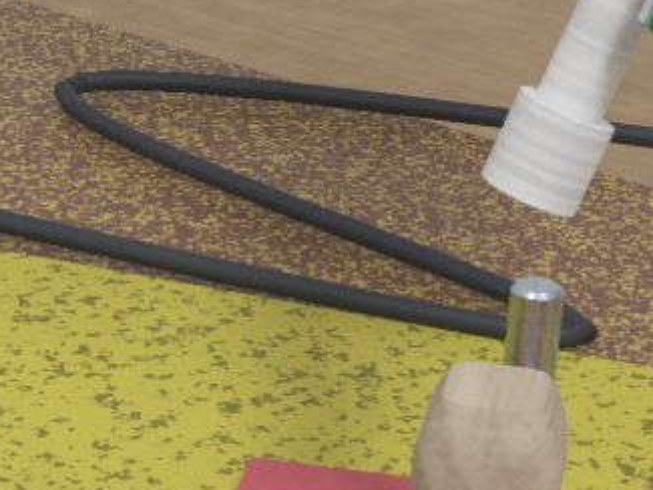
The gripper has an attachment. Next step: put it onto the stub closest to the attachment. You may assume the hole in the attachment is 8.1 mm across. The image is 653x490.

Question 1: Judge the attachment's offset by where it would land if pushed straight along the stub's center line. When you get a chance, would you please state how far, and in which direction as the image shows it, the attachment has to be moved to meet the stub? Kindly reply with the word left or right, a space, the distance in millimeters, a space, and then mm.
right 2.8 mm

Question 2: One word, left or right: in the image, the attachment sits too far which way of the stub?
left

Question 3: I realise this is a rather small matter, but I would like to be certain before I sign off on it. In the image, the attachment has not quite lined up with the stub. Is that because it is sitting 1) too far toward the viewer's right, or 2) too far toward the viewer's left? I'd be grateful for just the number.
2

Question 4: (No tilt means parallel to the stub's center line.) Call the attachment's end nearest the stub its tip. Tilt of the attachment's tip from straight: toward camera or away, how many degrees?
Toward, 8°

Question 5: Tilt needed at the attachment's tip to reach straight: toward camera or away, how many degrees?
Away, 8°

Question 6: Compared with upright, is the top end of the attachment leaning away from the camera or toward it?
away

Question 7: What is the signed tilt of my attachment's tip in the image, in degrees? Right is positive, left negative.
-19°

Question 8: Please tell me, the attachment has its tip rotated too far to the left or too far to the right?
Too far to the left.

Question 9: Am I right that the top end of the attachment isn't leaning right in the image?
No

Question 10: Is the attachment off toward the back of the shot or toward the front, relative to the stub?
Toward the front
